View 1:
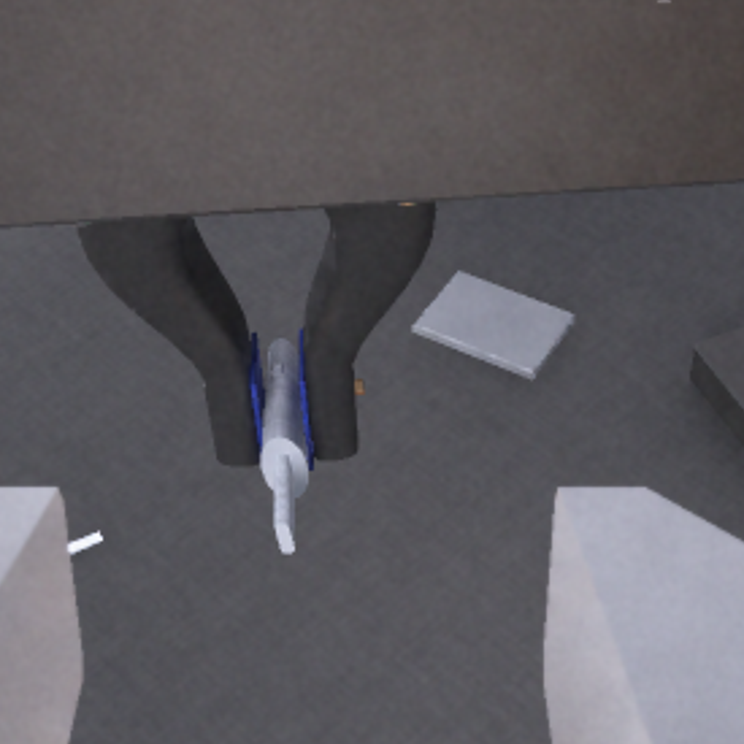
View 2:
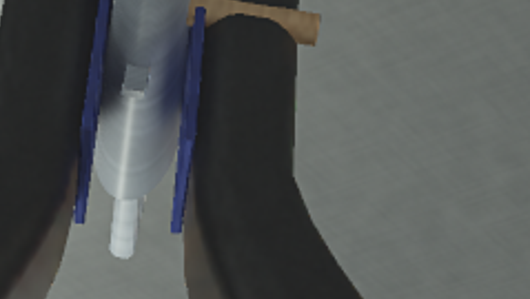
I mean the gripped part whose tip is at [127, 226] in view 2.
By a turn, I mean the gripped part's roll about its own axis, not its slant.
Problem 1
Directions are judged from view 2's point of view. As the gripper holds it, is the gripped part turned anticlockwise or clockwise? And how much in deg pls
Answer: clockwise, 5 degrees
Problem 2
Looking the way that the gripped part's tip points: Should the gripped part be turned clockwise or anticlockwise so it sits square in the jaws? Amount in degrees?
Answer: anticlockwise, 5 degrees
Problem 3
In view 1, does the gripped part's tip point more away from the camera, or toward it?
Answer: toward
